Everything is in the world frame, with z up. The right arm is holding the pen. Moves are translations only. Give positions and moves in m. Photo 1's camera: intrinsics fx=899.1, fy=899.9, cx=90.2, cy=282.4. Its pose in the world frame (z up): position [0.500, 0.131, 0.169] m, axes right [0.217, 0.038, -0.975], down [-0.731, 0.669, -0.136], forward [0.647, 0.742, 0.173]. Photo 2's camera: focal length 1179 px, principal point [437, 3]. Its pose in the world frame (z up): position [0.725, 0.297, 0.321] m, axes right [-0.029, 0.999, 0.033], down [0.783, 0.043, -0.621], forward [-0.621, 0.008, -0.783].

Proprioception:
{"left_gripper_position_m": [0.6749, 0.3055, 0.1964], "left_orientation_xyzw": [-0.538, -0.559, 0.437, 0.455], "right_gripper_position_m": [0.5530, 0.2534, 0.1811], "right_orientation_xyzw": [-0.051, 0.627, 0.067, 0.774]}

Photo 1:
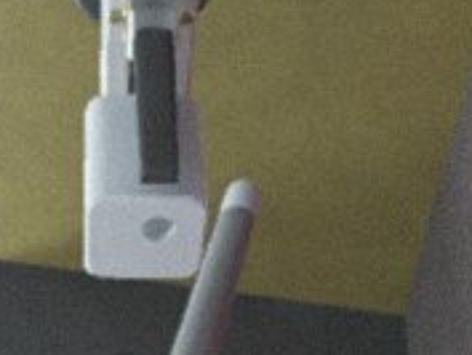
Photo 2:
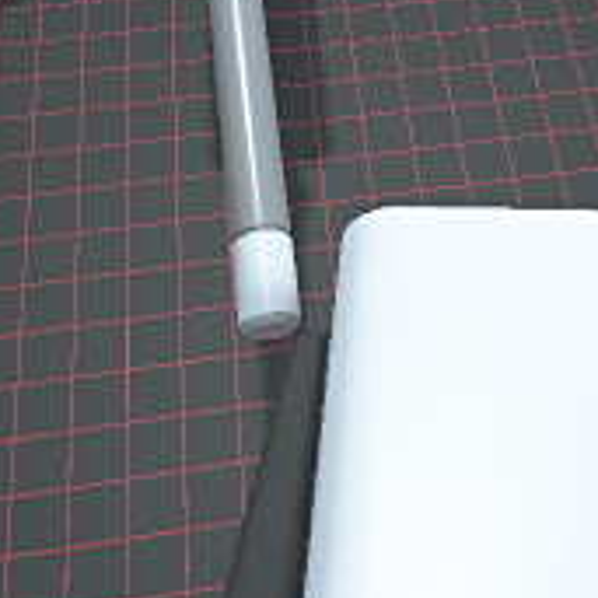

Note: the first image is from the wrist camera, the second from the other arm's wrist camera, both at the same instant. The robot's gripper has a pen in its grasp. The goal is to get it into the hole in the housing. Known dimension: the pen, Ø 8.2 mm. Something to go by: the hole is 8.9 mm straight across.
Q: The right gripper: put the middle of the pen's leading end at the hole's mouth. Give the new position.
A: [0.5596, 0.2757, 0.2031]
